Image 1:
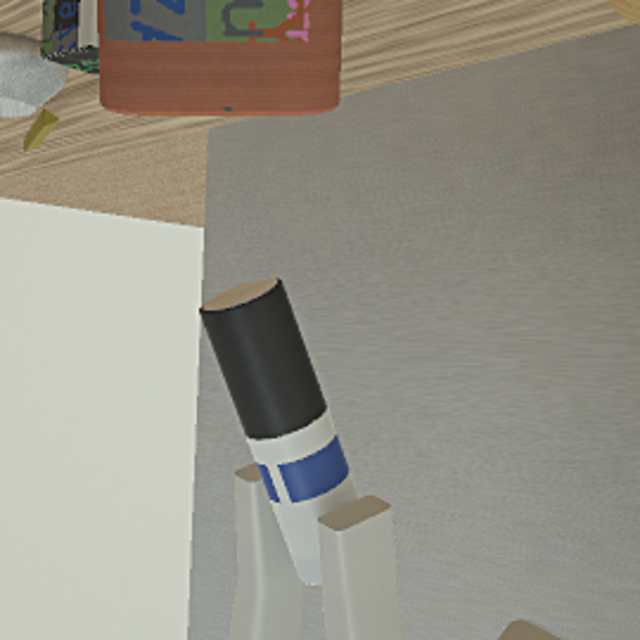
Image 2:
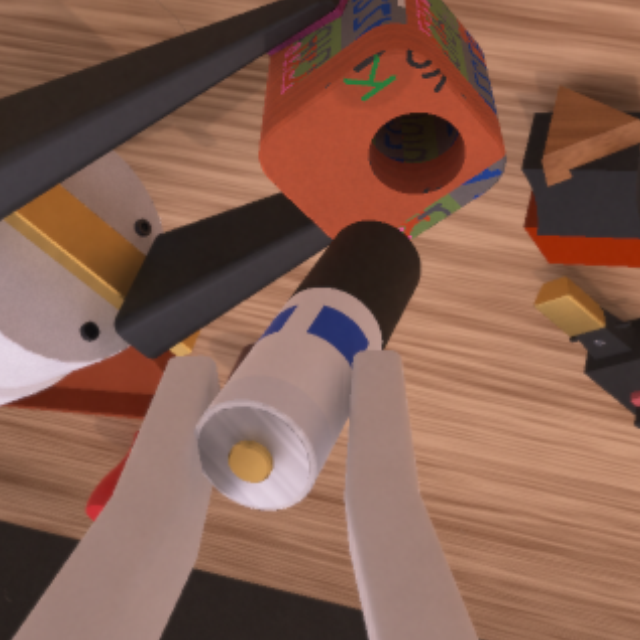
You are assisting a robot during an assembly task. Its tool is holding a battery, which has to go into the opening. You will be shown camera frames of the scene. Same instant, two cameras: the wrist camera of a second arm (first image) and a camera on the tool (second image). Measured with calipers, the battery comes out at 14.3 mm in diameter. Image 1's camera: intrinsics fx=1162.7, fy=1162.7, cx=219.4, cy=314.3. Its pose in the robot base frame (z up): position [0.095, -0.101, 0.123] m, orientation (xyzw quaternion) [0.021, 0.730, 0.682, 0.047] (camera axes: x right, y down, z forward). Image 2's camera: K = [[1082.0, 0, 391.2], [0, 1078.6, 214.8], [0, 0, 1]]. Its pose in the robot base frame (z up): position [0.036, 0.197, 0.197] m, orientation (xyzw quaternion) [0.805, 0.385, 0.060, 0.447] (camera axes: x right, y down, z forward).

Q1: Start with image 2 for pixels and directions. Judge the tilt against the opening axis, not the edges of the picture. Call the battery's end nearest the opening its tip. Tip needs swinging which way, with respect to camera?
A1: Toward the camera.
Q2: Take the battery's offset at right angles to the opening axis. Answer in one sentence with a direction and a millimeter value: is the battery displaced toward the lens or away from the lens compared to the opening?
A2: It is displaced 1.5 mm toward the lens.
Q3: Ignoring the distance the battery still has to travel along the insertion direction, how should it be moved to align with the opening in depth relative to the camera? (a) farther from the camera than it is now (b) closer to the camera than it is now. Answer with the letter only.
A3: a
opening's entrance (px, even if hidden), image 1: (203, 91)
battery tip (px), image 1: (239, 294)
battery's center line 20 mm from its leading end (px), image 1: (280, 405)
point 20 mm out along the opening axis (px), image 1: (203, 216)
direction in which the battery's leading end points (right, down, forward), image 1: [-0.34, -0.91, -0.22]
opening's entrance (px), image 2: (417, 154)
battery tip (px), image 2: (375, 263)
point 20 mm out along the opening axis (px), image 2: (423, 222)
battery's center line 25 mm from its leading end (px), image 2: (323, 345)
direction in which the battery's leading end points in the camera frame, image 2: [0.25, -0.38, 0.89]
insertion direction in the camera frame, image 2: [-0.04, -0.59, 0.81]
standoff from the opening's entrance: 31.5 mm
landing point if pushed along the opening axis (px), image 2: (371, 150)
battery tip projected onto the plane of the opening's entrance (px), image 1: (240, 96)
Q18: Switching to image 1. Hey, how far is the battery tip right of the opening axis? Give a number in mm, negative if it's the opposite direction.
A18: 5.8
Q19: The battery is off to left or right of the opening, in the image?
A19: Right
